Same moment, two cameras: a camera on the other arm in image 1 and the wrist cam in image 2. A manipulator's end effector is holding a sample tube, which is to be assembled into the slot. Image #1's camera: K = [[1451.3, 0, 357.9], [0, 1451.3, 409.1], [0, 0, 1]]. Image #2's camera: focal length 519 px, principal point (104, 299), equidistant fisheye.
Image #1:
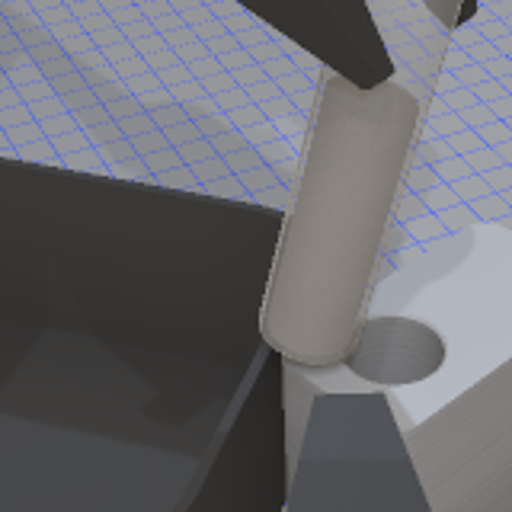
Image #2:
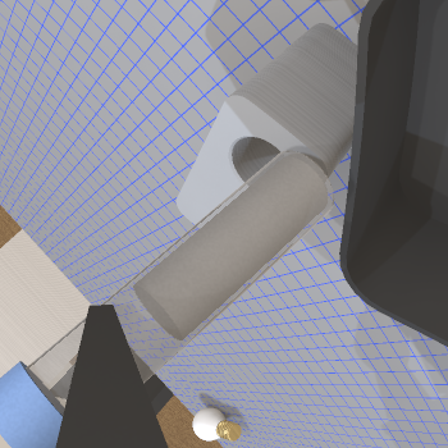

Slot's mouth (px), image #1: (393, 347)
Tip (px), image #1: (307, 334)
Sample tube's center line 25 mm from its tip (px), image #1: (335, 234)
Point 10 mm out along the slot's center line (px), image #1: (394, 309)
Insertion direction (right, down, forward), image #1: [-0.01, 0.72, 0.70]
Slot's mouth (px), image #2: (260, 169)
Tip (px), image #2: (306, 180)
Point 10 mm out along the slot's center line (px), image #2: (243, 188)
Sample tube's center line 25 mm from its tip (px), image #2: (244, 236)
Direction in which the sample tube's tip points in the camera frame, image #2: [0.76, -0.64, 0.13]
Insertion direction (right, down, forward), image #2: [0.66, -0.67, 0.34]
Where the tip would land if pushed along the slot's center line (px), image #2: (312, 173)
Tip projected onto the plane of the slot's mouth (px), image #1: (307, 347)
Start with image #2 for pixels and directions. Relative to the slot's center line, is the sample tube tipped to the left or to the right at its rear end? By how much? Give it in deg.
Left, 6°
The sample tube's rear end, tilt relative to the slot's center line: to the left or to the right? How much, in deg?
Left, 6°
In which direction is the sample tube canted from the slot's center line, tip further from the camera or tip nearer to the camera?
Nearer
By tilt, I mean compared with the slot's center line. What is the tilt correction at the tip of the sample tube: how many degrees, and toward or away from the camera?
12° away from the camera
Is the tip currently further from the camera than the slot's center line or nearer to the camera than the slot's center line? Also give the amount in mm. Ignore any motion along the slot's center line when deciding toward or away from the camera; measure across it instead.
Nearer, 12.9 mm
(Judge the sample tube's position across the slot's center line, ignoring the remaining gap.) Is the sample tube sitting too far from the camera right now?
No
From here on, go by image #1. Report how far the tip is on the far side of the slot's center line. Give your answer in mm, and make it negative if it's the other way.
-0.2
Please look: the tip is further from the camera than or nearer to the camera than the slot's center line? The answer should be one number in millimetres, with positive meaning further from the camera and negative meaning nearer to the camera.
-0.2
